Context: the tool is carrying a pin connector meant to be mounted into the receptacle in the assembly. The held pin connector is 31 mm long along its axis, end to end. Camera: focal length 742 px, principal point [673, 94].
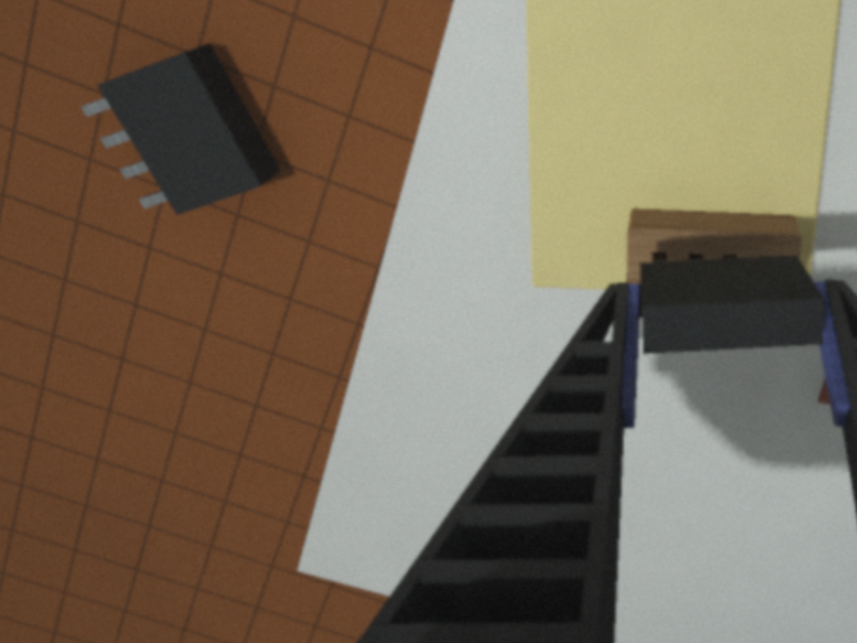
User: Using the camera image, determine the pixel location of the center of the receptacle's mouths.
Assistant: [713, 261]

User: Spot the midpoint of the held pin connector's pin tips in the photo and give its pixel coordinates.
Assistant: [713, 263]

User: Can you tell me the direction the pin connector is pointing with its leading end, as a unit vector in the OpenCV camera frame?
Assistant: [-0.06, -0.14, 0.99]

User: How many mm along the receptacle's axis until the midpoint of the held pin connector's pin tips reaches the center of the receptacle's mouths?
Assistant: 3 mm

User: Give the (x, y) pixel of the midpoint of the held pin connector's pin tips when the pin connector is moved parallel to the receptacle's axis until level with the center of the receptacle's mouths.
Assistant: [713, 256]

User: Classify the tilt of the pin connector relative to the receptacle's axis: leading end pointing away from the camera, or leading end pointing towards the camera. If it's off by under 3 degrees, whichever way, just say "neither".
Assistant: away

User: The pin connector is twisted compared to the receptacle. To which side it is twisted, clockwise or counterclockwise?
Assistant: Counterclockwise

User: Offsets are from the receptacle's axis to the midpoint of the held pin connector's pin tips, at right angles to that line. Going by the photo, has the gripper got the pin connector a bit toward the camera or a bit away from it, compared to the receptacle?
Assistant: A bit toward the camera, 1 mm.

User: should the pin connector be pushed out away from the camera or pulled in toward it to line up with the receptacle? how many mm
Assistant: pushed out away from the camera, 1 mm
